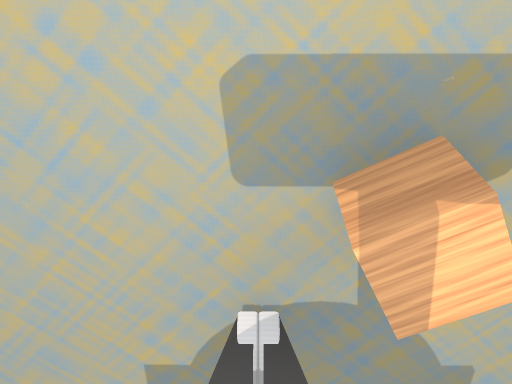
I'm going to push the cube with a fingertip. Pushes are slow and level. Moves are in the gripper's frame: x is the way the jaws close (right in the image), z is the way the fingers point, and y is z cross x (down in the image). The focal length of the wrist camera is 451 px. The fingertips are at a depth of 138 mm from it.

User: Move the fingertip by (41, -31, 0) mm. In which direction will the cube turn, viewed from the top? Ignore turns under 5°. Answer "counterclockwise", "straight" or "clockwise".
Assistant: counterclockwise
